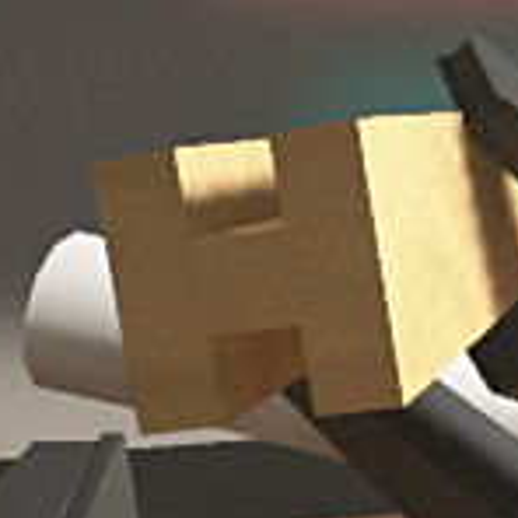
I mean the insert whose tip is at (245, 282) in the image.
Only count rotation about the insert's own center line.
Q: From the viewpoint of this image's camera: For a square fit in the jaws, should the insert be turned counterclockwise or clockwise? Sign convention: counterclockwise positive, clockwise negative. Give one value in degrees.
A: +30.6

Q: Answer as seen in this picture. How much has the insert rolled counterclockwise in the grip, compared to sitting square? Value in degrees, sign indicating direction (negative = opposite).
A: -30.6

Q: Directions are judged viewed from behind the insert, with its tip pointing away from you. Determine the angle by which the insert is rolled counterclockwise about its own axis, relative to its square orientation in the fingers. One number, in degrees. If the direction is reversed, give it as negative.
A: +30.6

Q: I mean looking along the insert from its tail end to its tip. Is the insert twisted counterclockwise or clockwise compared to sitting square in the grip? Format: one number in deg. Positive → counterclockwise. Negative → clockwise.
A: +30.6
